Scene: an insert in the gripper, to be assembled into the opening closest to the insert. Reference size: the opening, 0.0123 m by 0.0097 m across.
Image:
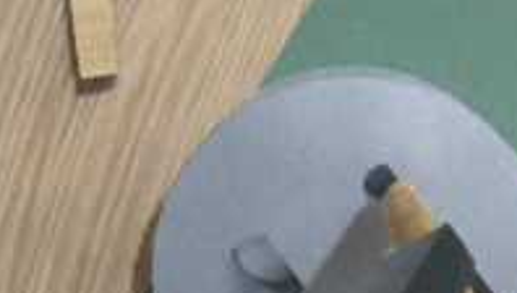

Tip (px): (407, 204)
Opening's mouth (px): (386, 188)
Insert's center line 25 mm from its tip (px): (418, 232)
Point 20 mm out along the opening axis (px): (392, 206)
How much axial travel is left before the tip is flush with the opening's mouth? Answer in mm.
Unclear when looking along the axis: about 1 to 24 mm. A side view would settle it.
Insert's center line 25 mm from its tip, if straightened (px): (418, 232)
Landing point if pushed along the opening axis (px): (402, 190)
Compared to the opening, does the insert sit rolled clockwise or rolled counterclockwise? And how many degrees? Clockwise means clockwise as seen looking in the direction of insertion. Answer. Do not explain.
0.0°
